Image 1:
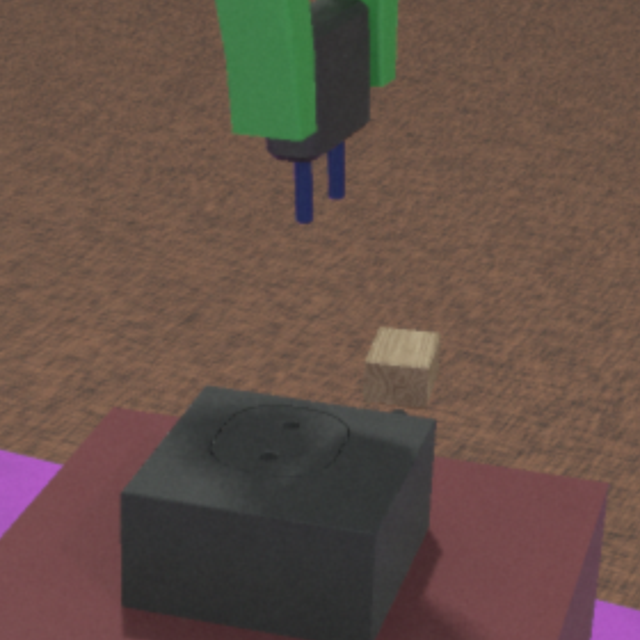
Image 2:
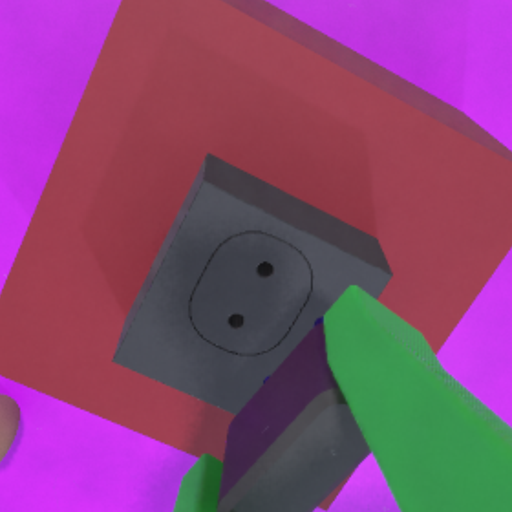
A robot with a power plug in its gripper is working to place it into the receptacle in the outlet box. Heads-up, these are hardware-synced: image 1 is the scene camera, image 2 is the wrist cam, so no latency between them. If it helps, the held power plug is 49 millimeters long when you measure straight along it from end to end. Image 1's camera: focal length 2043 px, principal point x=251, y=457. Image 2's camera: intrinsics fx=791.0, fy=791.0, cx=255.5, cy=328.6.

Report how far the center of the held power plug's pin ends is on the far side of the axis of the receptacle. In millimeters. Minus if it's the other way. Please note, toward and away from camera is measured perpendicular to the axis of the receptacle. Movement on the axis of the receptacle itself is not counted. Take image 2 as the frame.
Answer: -9.9
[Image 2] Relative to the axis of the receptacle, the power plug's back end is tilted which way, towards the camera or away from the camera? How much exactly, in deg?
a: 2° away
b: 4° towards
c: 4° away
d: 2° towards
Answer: d
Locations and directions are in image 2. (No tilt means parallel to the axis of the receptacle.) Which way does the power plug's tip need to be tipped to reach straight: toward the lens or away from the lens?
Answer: Toward the lens, by 2°.
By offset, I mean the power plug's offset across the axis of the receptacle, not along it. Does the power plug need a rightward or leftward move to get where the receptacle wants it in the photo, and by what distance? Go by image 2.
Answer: Leftward, 11.3 mm
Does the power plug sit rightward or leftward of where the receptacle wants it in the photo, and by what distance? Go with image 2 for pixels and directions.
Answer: Rightward, 11.3 mm
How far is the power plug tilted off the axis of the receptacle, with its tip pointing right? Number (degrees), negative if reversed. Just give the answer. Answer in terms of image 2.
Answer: 3
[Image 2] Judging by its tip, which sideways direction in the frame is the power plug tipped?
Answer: Right
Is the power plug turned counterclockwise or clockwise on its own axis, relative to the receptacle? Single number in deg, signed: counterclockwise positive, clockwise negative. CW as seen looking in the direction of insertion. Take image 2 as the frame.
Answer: -9
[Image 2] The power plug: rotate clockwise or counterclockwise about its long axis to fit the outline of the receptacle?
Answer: Counterclockwise
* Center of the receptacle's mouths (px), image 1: x=280, y=439
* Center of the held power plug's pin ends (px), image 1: x=320, y=209
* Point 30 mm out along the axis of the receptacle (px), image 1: x=283, y=330
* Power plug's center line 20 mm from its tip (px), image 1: x=319, y=130
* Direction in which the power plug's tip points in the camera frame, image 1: [0.04, 0.90, 0.43]
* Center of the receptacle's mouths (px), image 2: x=250, y=296
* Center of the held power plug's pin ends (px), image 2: x=297, y=354
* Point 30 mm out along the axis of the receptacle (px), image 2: x=250, y=341
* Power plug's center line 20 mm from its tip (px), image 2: x=298, y=397
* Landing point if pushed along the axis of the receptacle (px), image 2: x=286, y=262
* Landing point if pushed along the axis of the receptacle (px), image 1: x=312, y=419
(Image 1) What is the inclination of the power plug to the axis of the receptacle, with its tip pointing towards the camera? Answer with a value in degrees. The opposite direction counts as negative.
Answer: 1
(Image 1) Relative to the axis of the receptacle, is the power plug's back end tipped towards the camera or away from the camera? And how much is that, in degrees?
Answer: 1° away
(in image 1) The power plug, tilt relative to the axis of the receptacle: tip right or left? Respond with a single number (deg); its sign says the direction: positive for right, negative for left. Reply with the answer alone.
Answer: 3
